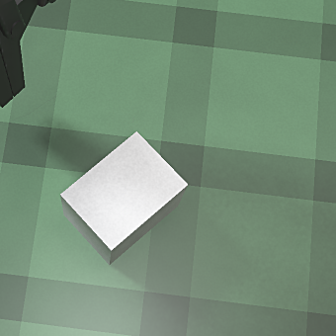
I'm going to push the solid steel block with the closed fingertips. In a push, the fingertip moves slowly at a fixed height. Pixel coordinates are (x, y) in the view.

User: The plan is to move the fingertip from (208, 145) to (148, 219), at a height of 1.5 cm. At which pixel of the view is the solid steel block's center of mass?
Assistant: (122, 200)

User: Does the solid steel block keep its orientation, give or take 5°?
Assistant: No.
